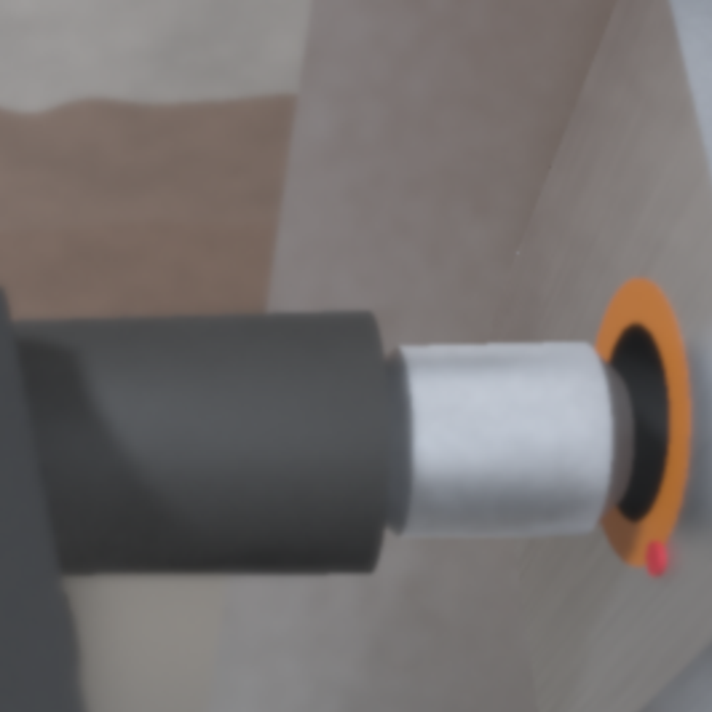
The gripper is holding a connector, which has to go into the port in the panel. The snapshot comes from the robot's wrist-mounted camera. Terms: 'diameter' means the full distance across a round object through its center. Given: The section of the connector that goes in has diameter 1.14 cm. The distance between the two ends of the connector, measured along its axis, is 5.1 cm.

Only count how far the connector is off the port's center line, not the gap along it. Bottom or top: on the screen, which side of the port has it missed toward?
bottom

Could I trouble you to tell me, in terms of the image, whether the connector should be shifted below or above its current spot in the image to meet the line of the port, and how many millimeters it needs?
Above, 0.9 mm
